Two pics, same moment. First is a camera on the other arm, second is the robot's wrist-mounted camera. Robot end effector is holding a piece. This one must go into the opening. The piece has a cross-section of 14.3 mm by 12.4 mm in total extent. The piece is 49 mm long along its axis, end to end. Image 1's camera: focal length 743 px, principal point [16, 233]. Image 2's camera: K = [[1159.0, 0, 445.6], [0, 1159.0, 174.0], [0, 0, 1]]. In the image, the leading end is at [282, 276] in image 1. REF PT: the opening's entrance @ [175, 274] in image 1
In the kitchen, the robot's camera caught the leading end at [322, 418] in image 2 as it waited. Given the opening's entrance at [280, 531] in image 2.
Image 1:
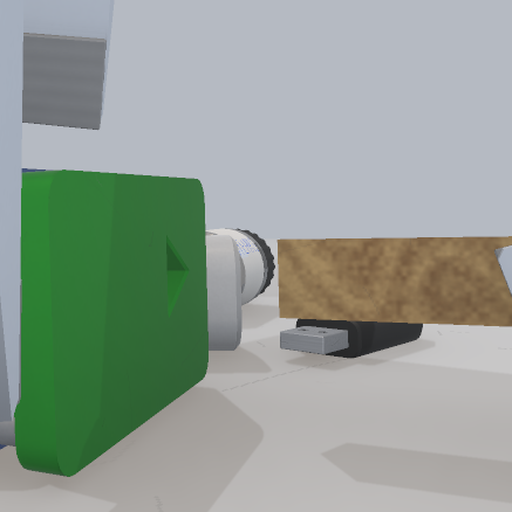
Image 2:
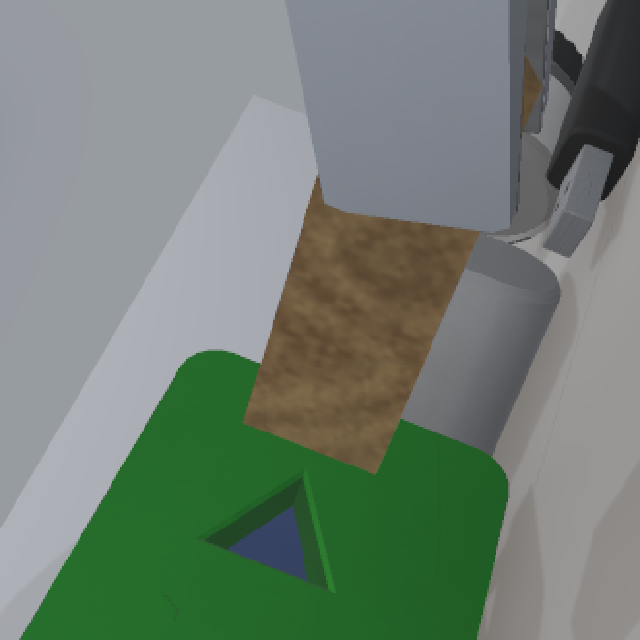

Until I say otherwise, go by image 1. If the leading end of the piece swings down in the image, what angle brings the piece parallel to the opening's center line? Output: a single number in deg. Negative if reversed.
-0.1

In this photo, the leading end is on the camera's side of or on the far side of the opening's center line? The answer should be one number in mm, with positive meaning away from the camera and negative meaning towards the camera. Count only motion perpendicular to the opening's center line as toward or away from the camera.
0.0
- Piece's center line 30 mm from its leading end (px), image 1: [472, 278]
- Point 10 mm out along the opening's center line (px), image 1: [225, 275]
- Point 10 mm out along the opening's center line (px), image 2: [299, 479]
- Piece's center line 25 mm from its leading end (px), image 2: [385, 245]
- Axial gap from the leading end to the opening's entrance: 20.6 mm
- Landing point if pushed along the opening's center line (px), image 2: [280, 532]
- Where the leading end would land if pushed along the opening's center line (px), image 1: [175, 275]

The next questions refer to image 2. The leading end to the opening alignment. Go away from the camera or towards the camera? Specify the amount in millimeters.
Away, 0.1 mm

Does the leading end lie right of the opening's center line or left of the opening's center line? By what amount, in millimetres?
Right, 0.1 mm
